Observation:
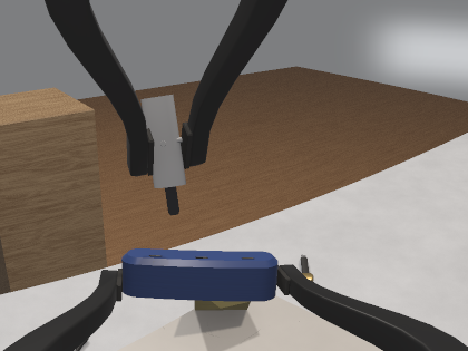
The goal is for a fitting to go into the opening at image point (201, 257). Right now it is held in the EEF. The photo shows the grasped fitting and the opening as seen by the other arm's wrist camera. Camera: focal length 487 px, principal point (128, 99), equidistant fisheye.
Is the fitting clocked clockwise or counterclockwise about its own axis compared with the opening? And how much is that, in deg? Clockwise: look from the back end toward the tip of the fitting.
Can't tell exactly from this view: somewhere between 16° clockwise and 29° counterclockwise. A closer look or another angle would help.
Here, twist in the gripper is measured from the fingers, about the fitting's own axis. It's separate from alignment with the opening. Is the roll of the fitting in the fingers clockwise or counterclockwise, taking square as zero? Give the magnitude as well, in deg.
Unclear from this view: probably between 36° clockwise and 9° counterclockwise. I'd look again from closer, or from another side.
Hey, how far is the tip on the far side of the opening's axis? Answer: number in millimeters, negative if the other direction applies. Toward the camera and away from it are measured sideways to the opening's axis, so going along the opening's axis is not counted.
-3
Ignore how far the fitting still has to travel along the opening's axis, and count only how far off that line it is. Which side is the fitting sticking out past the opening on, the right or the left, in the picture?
left
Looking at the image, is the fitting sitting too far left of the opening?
Yes
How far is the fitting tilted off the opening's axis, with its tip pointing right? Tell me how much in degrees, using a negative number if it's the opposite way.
+8
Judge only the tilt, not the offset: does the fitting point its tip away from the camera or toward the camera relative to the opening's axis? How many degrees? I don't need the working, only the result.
1° toward
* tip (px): (174, 214)
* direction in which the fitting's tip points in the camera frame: [0.15, 0.99, 0.00]
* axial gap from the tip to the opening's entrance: 18 mm
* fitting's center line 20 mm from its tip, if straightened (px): (174, 161)
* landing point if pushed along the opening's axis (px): (173, 259)
